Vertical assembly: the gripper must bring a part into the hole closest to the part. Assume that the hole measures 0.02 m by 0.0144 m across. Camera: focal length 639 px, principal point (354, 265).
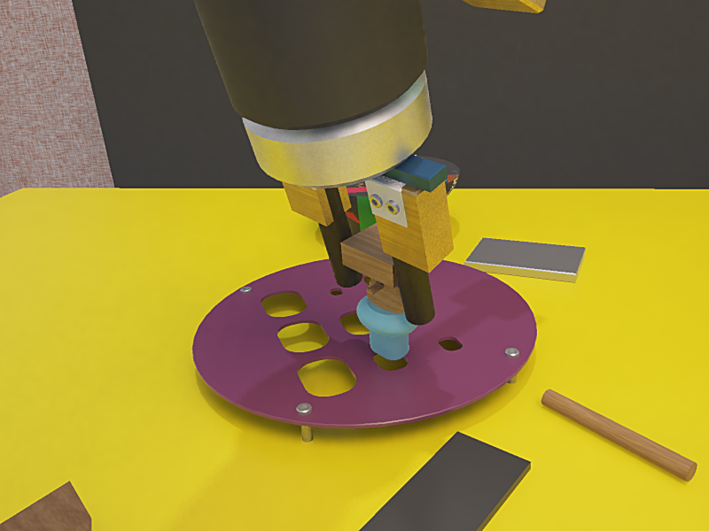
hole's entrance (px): (390, 358)
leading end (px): (389, 348)
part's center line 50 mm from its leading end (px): (384, 260)
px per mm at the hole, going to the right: 2.1
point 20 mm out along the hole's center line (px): (388, 323)
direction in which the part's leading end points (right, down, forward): [0.07, 0.85, 0.53]
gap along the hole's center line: 5.9 mm
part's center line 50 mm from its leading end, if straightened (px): (384, 253)
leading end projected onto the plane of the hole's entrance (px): (390, 358)
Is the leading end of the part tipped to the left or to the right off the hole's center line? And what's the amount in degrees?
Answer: left, 0.2°
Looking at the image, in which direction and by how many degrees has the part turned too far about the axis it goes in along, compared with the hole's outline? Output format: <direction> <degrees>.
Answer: counterclockwise 24.8
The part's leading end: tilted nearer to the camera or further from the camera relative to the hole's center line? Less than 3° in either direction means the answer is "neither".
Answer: further
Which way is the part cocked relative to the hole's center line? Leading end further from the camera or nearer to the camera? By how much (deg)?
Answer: further, 8.4°
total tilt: 8.4°
